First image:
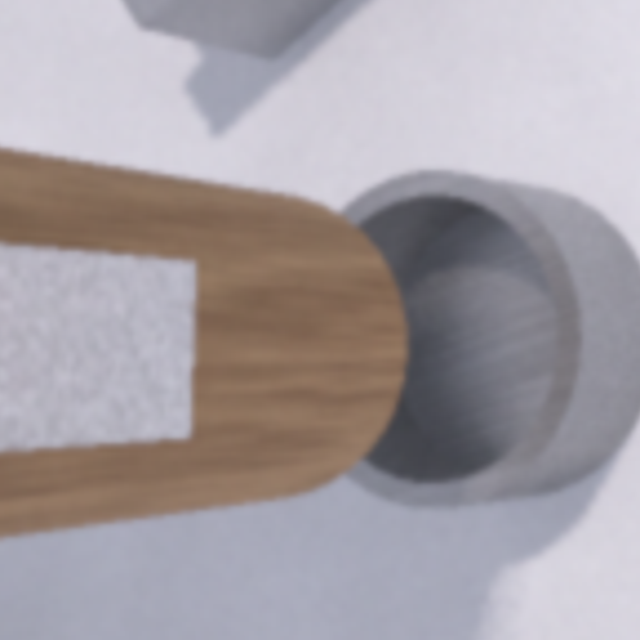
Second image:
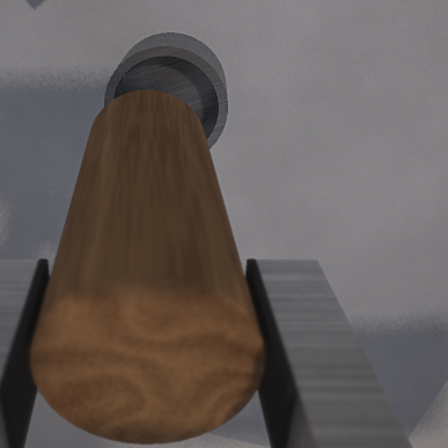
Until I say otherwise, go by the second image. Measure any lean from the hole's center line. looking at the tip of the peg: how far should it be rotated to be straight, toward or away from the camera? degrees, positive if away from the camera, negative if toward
-2°
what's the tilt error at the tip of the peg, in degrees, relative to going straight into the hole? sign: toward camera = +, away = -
-2°
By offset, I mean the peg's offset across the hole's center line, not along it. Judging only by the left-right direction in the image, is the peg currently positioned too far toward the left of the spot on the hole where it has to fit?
Yes
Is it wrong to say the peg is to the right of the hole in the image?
Yes
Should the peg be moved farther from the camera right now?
No
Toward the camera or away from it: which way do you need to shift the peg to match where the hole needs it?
Toward
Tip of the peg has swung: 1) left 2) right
1
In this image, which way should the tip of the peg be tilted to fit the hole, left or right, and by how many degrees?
Right, 6 degrees
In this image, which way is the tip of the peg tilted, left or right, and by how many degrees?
Left, 6 degrees
